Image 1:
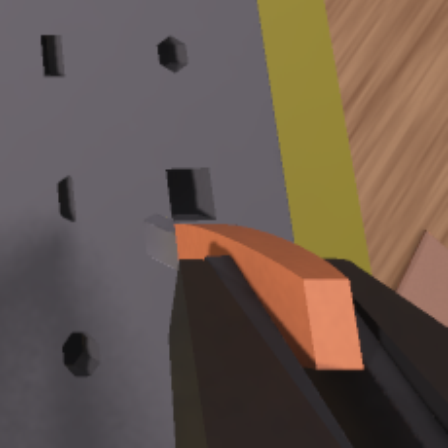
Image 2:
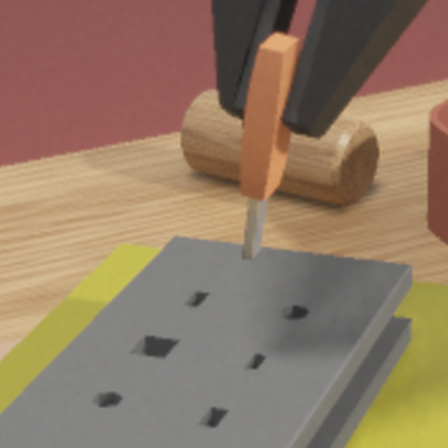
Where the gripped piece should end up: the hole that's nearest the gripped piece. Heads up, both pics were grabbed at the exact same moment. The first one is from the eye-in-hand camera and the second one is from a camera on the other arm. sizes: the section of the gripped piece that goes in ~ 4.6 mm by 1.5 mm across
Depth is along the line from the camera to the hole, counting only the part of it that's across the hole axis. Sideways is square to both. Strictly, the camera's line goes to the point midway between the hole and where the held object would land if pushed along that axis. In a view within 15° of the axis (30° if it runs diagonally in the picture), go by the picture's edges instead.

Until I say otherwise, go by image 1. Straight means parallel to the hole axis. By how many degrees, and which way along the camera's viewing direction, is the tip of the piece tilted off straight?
9° away from the camera
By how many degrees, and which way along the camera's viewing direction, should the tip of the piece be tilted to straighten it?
9° toward the camera
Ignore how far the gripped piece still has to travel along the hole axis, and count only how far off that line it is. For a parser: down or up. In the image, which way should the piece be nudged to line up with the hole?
up
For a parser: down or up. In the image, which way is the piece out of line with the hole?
down
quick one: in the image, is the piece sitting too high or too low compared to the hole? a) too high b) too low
b
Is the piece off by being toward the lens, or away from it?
Away from the lens, 1 mm.
